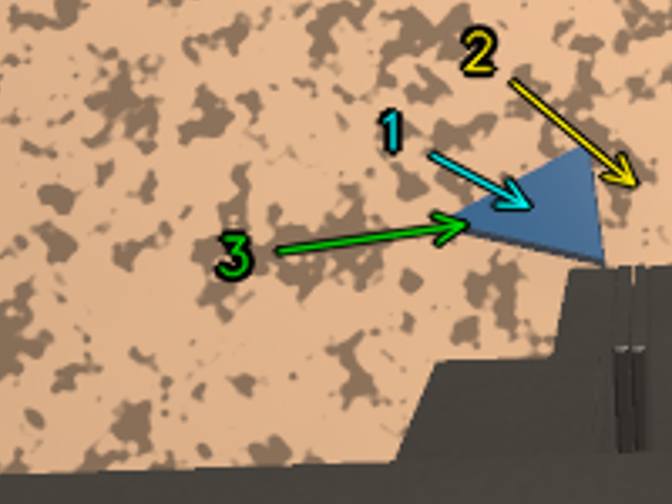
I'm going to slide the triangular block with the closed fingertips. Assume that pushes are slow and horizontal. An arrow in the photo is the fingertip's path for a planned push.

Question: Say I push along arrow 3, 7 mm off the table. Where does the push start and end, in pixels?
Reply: From (279, 251) to (462, 225)

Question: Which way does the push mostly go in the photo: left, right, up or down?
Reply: right

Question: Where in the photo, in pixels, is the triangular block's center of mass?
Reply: (547, 212)

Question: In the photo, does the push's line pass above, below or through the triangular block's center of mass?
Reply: Through it

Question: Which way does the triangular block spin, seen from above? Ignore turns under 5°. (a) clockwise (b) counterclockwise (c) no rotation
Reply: c
